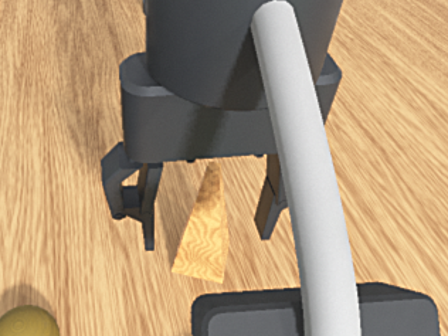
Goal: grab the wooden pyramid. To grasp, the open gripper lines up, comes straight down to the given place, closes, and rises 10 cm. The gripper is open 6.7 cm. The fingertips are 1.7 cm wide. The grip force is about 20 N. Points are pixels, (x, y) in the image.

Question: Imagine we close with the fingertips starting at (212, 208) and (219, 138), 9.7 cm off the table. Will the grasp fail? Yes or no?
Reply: No
